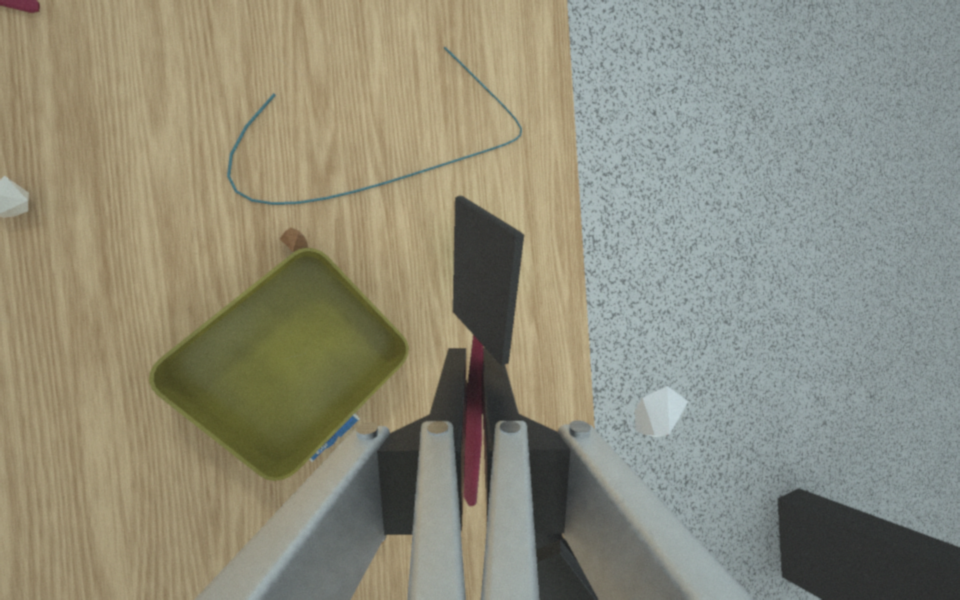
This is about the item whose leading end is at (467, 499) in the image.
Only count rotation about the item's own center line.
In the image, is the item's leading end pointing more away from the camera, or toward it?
away
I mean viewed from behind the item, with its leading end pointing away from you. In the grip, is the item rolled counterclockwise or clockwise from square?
counterclockwise
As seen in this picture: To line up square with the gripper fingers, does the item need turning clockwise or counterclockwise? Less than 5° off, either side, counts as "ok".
clockwise
